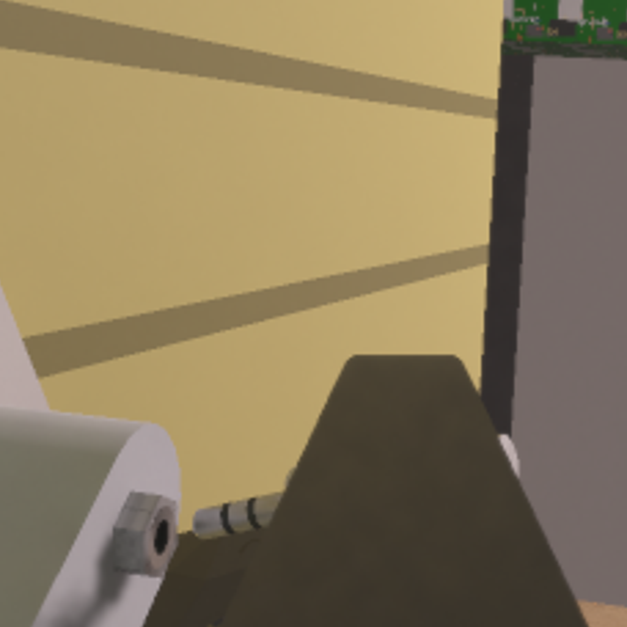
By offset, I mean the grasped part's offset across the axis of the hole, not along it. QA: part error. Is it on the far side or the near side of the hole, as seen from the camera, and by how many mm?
Far side, 4.8 mm
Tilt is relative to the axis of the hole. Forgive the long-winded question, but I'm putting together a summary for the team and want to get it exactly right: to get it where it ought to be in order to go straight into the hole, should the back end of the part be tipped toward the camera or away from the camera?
Away
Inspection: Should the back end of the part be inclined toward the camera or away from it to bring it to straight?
The back end should be inclined 12° away from the camera.
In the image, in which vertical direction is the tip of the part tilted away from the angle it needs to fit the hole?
Down
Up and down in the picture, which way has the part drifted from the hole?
Up
